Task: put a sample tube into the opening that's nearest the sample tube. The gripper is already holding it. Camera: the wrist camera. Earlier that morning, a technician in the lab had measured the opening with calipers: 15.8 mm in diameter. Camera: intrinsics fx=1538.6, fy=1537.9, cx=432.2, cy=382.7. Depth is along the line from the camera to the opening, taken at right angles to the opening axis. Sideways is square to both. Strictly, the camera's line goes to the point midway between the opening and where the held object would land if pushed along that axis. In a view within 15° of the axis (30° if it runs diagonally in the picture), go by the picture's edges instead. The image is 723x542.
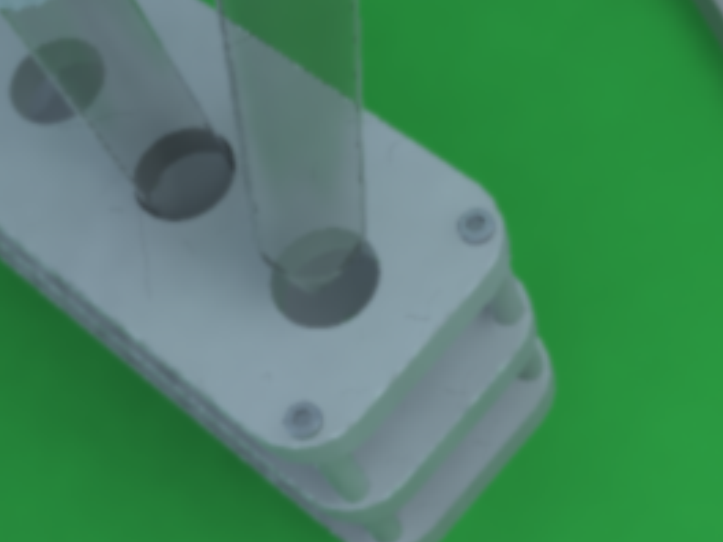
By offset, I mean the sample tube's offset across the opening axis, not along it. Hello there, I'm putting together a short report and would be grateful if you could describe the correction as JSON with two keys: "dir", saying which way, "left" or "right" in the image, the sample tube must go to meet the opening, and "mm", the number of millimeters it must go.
{"dir": "right", "mm": 1.5}

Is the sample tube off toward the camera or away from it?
toward

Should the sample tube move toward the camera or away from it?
away

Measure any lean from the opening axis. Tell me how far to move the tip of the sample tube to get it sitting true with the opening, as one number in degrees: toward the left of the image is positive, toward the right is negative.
-13.0°

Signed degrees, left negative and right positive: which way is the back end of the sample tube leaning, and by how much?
+13.0°
